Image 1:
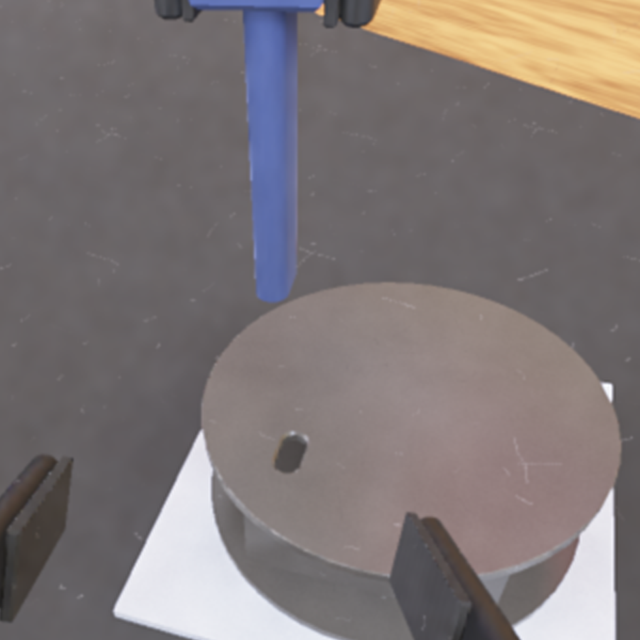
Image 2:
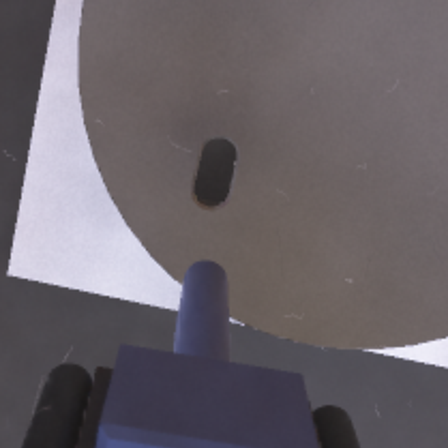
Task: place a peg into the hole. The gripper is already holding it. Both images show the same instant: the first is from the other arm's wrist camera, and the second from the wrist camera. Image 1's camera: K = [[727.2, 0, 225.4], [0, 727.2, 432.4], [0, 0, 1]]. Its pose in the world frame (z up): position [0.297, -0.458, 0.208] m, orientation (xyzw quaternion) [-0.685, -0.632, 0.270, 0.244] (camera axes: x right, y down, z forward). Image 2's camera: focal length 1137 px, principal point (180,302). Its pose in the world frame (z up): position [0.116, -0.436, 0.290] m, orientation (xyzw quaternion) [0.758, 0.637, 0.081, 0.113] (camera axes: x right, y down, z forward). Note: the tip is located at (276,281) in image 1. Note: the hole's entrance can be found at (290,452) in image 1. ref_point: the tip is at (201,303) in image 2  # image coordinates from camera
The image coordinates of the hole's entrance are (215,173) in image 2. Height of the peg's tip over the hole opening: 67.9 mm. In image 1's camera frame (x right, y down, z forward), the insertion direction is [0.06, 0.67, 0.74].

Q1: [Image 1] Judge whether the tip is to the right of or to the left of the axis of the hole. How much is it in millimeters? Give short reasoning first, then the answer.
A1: Tip at (276,281), hole at (290,452)
Gap along the axis ≈ 67.9 mm
Pushed straight in, it lands at (279,477)
Its miss has a component of 11.7 px to the left
Scale that way ≈ 3.45 px/mm
Offset = 11.7 / 3.45 = 3.4 mm
So: 3.4 mm left

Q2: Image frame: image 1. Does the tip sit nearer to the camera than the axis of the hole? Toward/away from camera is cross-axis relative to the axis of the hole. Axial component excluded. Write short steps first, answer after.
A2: Tip at (276,281), hole at (290,452)
Gap along the axis ≈ 67.9 mm
Pushed straight in, it lands at (279,477)
Its miss has a component of 25.6 px nearer to the camera
Scale that way ≈ 2.64 px/mm
Offset = 25.6 / 2.64 = 9.7 mm
So: Yes
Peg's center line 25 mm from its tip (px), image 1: (274,174)
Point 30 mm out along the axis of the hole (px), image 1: (291,377)
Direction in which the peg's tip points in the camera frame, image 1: [0.07, 0.68, 0.73]
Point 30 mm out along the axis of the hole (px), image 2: (216,199)
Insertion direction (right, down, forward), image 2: [0.02, -0.28, 0.96]
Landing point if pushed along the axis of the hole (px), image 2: (202,218)
